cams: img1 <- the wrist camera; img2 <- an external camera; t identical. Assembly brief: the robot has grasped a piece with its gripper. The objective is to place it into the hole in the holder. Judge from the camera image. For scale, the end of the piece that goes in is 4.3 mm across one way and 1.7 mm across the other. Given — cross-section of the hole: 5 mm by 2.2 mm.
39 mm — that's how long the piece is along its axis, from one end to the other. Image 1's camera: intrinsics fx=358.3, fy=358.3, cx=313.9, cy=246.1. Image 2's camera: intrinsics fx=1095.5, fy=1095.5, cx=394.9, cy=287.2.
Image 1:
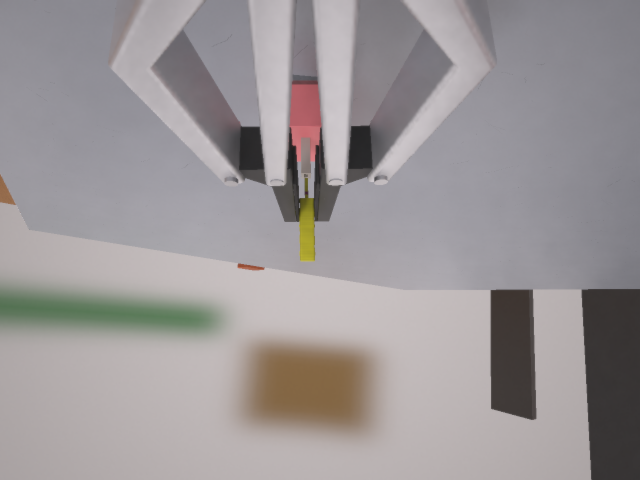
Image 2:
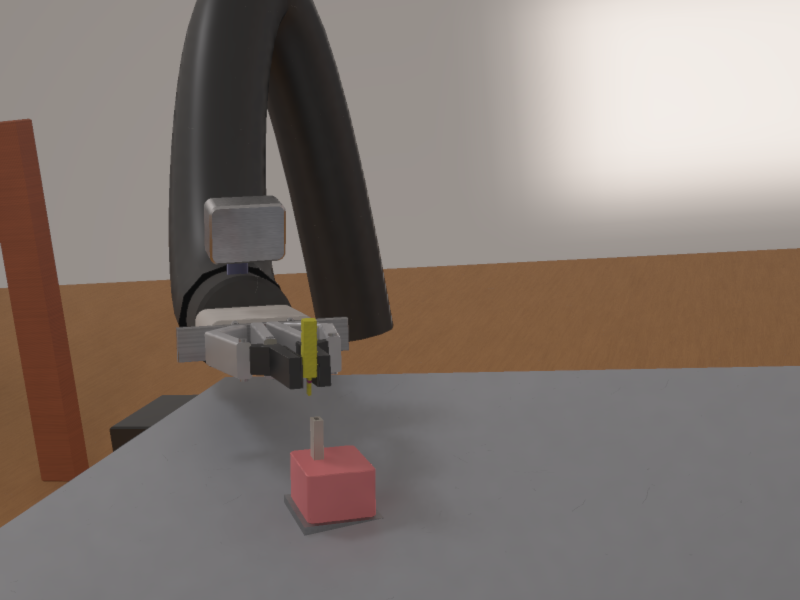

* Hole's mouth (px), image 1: [306, 175]
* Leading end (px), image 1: [306, 179]
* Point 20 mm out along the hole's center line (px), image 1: [306, 212]
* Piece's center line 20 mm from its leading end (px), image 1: [306, 220]
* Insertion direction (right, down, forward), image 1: [-0.02, -0.98, 0.18]
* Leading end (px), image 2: [309, 394]
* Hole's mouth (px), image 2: [316, 418]
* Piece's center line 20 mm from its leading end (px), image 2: [309, 356]
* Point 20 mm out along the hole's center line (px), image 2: [316, 379]
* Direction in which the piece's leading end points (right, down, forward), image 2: [-0.02, 0.97, 0.22]
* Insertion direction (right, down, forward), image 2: [0.00, 0.99, 0.16]
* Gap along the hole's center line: 8.1 mm
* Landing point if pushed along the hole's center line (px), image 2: [309, 410]
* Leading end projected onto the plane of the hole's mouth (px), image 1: [306, 163]

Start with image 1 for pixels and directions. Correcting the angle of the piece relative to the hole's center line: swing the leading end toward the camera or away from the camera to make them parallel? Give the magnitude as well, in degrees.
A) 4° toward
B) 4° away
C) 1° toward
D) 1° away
B

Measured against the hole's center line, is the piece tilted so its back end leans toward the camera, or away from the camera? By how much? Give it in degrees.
4° away

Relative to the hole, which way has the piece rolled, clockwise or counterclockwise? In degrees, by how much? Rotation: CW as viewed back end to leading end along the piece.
Unclear from this view: somewhere between 16° clockwise and 35° counterclockwise. I'd look again from closer, or from another side.

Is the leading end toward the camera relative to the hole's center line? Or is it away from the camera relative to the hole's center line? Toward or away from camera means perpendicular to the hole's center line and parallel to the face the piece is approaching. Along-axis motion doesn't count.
Toward

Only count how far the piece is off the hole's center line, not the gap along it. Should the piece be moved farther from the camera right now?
Yes

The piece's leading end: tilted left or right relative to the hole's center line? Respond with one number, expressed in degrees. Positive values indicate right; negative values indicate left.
0
